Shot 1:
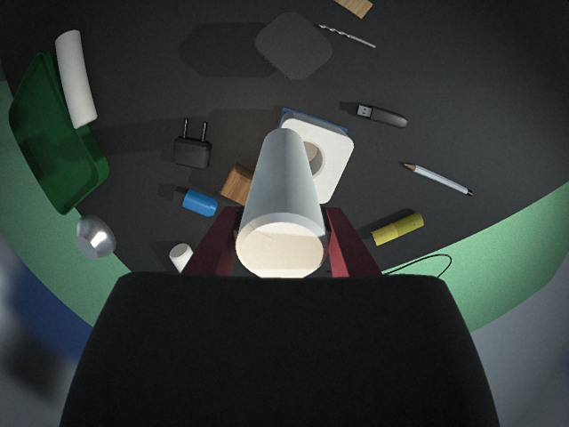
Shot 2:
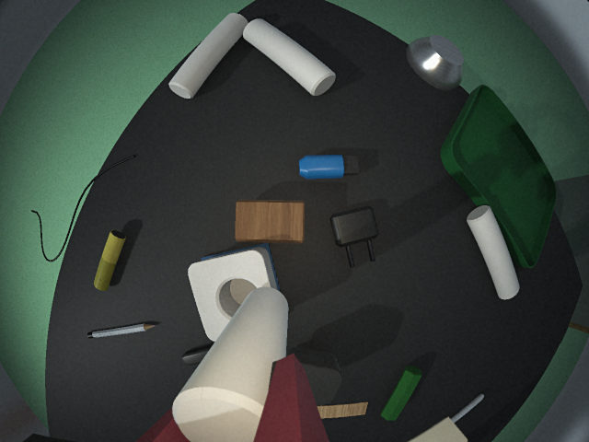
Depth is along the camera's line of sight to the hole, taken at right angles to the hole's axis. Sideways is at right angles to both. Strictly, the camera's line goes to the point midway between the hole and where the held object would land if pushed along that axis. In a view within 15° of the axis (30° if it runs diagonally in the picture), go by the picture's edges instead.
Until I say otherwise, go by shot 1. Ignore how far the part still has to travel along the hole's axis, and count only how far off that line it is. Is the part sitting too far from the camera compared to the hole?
No
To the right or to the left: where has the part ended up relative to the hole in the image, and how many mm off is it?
To the left, 14 mm
